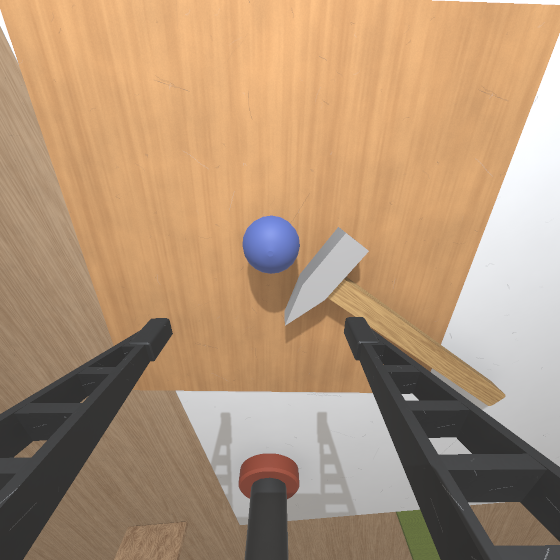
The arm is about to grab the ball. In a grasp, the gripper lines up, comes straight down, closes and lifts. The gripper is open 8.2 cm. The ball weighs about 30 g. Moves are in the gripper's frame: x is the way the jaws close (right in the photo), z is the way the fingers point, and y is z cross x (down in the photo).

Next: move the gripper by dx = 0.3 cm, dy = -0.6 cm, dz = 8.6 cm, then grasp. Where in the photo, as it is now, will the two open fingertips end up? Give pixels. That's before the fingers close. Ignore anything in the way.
(218, 256) and (320, 256)

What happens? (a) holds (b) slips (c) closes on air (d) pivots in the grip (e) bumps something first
a

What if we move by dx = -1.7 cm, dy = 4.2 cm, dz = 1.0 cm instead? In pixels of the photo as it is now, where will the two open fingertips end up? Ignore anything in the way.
(164, 375) and (303, 374)

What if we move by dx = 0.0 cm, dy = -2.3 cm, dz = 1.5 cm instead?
(175, 269) and (341, 268)

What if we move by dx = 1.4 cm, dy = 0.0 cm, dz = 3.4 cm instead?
(219, 293) and (353, 292)

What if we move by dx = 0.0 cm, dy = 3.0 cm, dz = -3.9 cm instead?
(143, 454) and (362, 452)
